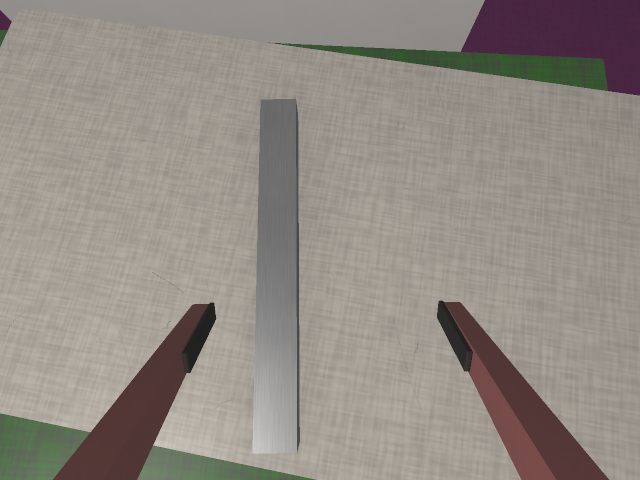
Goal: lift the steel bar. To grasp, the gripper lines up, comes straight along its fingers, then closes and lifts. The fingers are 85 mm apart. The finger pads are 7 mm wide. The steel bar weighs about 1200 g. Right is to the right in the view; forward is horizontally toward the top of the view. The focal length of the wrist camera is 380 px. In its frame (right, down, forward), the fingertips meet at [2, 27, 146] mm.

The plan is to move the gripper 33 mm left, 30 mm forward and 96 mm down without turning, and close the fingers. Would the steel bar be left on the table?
Yes
